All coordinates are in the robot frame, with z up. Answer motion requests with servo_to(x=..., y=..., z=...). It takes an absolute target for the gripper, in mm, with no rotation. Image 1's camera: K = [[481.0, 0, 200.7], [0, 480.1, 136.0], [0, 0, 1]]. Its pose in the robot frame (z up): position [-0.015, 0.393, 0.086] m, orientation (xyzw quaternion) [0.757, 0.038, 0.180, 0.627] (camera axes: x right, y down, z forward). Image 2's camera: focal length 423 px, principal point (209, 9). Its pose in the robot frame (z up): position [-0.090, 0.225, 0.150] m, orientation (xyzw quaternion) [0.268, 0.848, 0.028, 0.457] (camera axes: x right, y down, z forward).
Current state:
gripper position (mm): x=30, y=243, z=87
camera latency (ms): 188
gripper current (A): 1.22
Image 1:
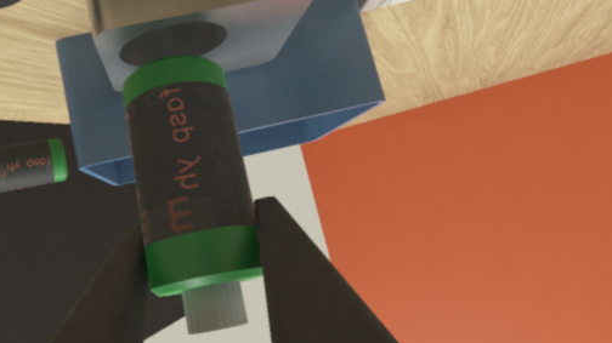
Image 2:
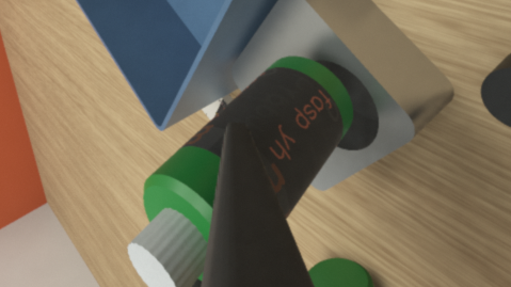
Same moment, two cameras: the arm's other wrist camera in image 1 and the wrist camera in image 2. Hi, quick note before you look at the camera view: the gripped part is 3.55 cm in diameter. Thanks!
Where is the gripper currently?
x=30, y=243, z=87
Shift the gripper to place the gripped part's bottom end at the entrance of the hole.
servo_to(x=30, y=251, z=78)
